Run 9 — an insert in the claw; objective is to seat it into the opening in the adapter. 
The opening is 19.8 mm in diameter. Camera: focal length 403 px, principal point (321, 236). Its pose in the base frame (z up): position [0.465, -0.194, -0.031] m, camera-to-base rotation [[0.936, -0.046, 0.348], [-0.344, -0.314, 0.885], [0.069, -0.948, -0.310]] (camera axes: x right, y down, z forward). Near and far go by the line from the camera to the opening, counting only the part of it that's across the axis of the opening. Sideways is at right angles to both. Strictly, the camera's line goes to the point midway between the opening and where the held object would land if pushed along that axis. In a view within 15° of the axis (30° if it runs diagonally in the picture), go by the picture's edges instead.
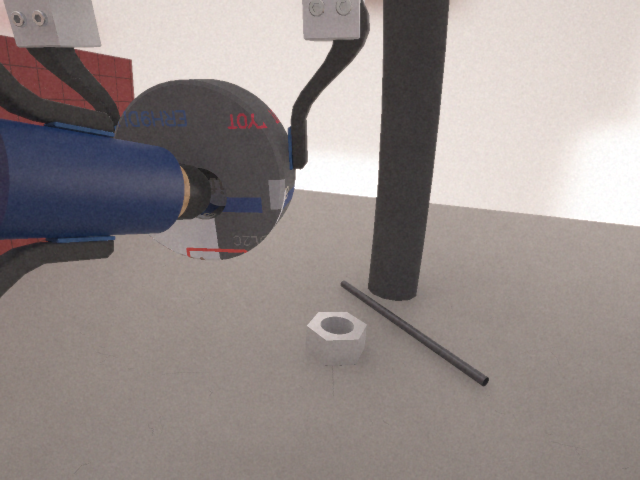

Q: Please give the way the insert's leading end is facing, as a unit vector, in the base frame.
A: [0.77, 0.60, -0.19]

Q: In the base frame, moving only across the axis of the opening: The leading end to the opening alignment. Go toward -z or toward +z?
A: -z

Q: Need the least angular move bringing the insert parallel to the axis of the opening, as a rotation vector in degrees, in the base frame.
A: [13, -9, 22]

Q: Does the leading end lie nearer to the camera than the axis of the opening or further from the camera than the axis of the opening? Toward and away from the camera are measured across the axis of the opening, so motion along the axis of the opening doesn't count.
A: nearer

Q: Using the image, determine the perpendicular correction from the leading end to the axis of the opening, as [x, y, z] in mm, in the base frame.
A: [-0.7, 0.6, -2.4]

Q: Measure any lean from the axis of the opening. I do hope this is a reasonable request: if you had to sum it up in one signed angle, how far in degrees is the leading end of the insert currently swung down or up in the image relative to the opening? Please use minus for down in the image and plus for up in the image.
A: -25°

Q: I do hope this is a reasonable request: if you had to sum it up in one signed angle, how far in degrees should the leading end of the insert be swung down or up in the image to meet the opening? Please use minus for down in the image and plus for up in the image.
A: +25°

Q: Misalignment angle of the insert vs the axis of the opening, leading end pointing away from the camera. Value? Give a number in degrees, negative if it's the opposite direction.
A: -10

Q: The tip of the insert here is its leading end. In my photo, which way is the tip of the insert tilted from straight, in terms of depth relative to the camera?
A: Toward the camera
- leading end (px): (195, 192)
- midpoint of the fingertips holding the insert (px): (109, 186)
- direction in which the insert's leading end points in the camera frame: [0.50, -0.04, 0.86]
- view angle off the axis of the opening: 31°
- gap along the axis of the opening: 6 mm
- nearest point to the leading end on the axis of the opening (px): (193, 199)
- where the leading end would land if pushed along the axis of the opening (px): (203, 188)
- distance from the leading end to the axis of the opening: 3 mm
